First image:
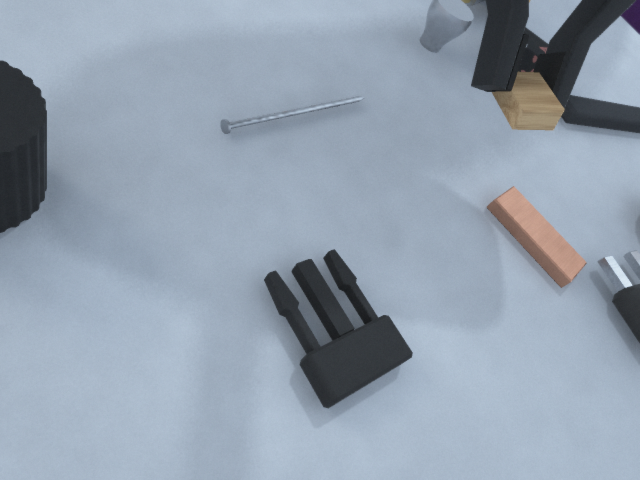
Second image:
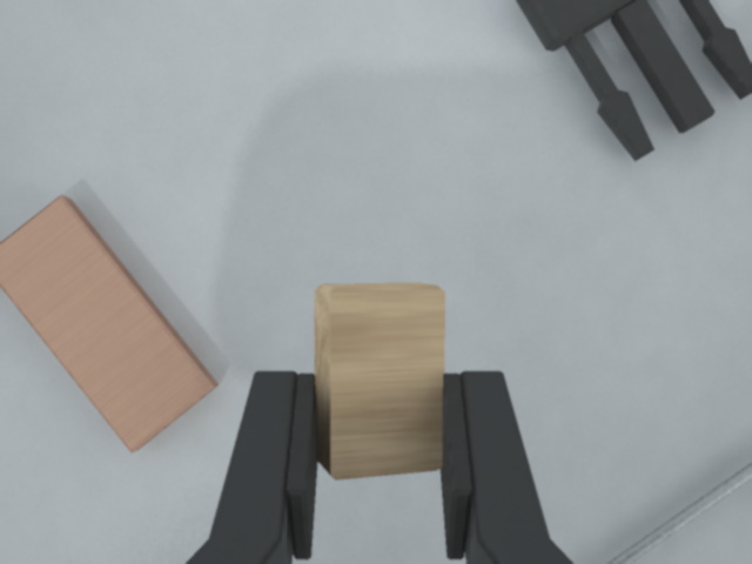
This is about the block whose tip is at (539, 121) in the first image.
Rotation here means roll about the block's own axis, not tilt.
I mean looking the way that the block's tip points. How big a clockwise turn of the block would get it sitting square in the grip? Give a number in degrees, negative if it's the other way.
-18
